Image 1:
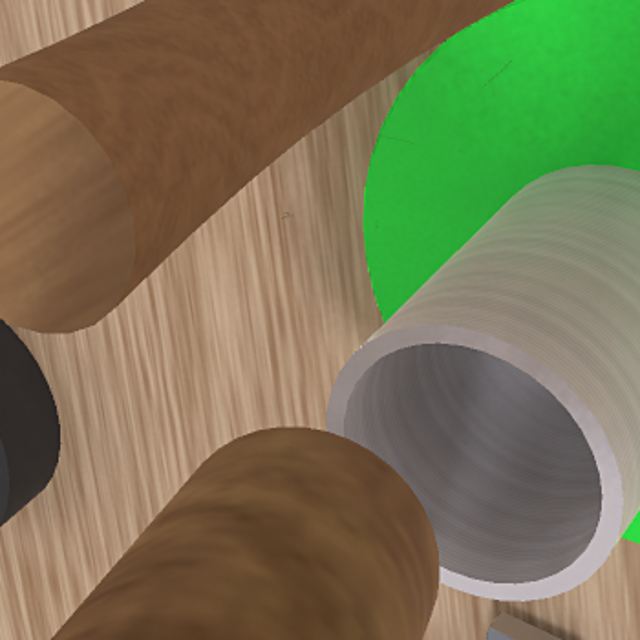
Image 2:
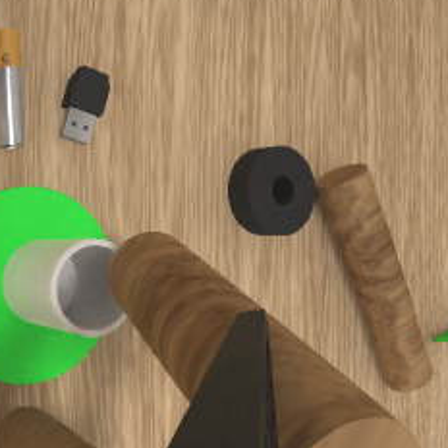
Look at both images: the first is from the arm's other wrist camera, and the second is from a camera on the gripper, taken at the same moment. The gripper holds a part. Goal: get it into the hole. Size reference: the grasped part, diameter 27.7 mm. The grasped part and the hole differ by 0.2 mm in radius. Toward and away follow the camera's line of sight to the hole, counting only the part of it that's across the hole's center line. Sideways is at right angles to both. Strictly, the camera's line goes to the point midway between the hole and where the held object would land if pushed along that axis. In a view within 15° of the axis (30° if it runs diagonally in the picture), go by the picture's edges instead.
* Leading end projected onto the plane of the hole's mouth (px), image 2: (126,271)
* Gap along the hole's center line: 15.0 mm
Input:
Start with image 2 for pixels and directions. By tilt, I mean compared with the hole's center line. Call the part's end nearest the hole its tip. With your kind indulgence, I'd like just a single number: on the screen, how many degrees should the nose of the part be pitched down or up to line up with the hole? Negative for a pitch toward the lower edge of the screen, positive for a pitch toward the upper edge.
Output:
-15°
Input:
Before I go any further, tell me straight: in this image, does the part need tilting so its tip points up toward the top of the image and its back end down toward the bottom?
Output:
No
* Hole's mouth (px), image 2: (95,288)
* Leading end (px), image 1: (302,556)
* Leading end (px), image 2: (149,273)
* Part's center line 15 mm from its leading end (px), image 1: (269,612)
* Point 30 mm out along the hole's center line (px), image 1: (335,623)
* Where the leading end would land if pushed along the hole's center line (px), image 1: (367,484)
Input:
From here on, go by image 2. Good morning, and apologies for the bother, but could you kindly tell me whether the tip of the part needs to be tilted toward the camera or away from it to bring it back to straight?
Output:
Toward
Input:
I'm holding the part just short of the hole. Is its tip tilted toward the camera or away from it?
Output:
Away from the camera.
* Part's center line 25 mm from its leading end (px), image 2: (172,297)
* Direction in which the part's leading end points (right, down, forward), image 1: [0.38, -0.15, 0.91]
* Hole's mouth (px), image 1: (467,465)
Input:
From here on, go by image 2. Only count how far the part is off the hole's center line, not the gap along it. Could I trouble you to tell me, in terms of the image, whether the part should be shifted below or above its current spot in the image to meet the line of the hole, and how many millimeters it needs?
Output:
Below, 6.5 mm
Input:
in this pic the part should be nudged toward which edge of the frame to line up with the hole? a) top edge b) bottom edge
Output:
b
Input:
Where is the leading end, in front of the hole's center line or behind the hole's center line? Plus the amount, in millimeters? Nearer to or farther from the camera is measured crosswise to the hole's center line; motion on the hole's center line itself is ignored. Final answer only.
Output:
11.1 mm behind
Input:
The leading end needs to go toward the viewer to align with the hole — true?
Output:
Yes
